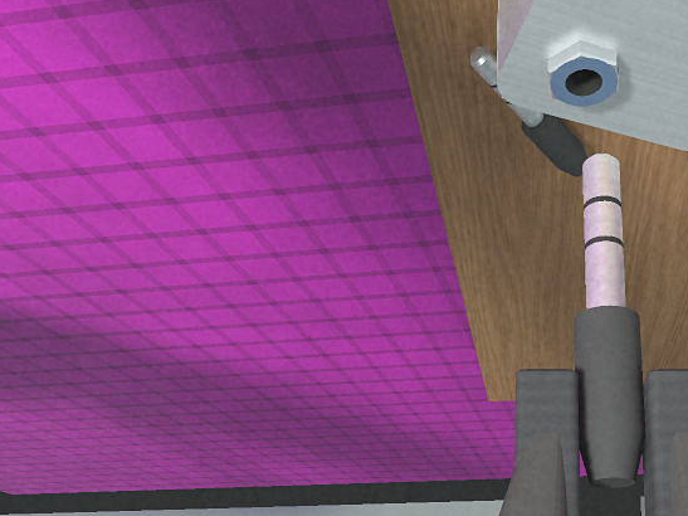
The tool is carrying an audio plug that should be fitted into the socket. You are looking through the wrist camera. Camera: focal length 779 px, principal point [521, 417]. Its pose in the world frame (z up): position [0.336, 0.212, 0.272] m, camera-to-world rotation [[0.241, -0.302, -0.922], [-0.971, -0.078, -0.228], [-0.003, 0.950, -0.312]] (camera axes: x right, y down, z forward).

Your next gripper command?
Shift the audio plug 2.5 mm to the left. Then guide it straight in.
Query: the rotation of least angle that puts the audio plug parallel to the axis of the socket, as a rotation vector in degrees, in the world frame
[0, 0, 0]
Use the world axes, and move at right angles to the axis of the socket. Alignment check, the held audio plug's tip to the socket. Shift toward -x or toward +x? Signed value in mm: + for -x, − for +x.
0.6
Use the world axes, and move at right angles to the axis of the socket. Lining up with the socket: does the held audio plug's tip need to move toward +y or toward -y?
+y
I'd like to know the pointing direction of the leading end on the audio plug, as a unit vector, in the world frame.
[0.01, 0.00, -1.00]
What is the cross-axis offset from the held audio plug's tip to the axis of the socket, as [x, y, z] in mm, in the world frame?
[-0.6, 2.5, 0.0]
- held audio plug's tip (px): [600, 161]
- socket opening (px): [583, 82]
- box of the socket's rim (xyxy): [565, 69, 602, 96]
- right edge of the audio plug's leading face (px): [613, 160]
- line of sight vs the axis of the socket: 49°
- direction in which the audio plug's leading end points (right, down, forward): [0.00, -0.95, 0.31]
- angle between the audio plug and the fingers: 0°
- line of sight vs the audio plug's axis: 54°
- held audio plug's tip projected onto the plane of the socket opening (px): [598, 82]
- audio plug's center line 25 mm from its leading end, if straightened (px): [605, 291]
